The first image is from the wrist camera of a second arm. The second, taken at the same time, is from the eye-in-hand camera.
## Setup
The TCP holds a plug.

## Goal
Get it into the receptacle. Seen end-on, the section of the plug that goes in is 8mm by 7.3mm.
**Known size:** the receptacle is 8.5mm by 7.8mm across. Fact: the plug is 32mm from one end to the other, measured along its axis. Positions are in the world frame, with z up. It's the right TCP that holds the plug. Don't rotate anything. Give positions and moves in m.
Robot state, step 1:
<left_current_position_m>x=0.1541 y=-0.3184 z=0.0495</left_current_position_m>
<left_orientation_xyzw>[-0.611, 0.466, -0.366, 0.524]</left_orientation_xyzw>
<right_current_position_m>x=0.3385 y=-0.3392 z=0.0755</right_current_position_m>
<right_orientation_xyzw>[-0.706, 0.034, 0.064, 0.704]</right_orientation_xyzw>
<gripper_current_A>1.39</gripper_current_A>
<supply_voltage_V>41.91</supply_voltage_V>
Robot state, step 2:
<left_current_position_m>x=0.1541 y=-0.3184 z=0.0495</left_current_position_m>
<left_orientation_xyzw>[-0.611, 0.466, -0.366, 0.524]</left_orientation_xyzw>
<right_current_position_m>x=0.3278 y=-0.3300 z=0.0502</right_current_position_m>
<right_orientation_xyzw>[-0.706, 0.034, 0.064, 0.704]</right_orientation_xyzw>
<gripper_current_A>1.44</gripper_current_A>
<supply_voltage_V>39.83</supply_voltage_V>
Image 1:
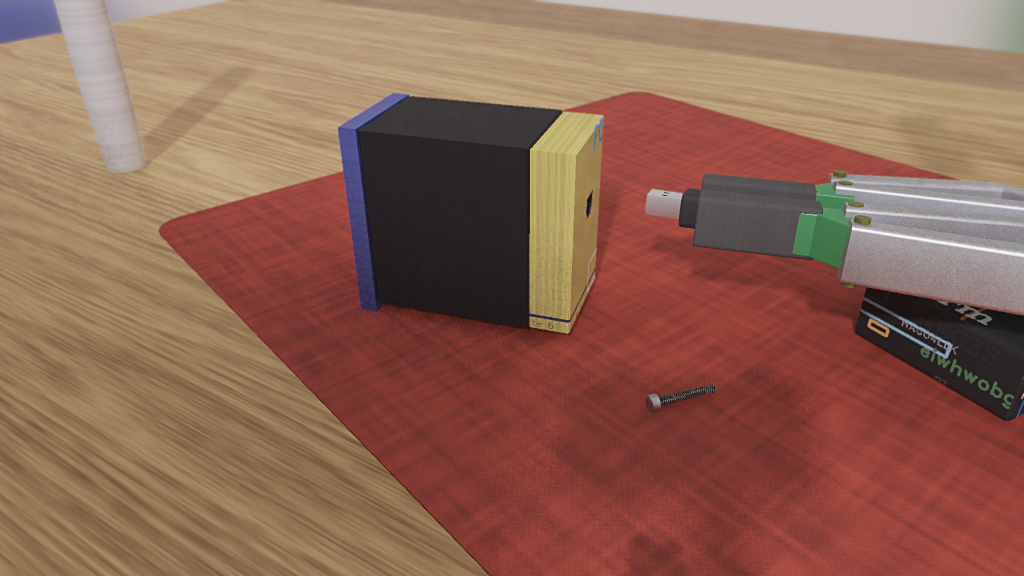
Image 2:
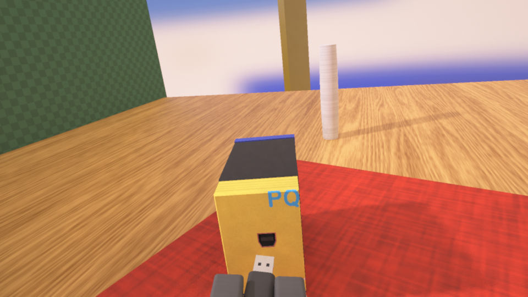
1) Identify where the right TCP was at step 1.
x=0.3385 y=-0.3392 z=0.0755

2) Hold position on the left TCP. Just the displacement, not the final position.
x=0.0000 y=0.0000 z=0.0000
